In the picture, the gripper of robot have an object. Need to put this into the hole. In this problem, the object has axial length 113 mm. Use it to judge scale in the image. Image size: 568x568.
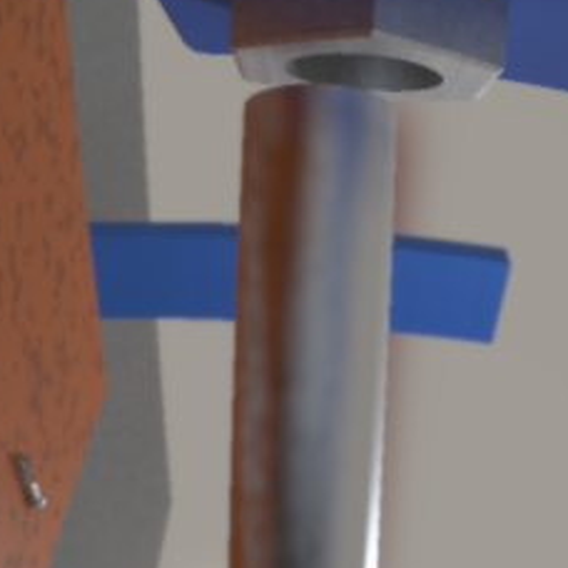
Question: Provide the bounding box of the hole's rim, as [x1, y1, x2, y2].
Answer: [283, 53, 443, 91]
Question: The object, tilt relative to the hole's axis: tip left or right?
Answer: left
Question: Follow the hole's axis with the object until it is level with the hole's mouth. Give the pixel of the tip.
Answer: x=322, y=65
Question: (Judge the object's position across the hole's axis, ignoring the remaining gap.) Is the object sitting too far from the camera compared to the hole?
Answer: No
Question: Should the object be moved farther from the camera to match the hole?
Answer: Yes
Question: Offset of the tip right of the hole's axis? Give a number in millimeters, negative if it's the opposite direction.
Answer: -3.0
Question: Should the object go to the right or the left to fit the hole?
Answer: It should go to the right.
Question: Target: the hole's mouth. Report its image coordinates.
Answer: x=363, y=73
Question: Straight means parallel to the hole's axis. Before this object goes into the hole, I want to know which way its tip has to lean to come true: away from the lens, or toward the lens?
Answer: Toward the lens
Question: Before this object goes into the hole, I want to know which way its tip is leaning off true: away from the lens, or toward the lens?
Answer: Away from the lens
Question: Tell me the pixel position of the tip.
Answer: x=319, y=109
